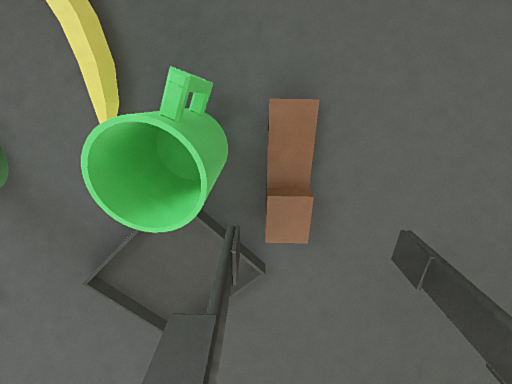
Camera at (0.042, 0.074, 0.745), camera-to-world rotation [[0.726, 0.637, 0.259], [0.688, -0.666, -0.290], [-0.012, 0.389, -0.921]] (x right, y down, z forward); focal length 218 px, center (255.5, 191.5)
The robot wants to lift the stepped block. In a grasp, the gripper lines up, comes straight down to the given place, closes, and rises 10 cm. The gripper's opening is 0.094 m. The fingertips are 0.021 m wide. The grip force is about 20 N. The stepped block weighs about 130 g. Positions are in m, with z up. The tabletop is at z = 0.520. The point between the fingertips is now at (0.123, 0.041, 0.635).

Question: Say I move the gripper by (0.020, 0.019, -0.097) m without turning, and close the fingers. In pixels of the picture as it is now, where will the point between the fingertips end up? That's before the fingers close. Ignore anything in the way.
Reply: (320, 185)

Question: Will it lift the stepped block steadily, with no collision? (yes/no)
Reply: no
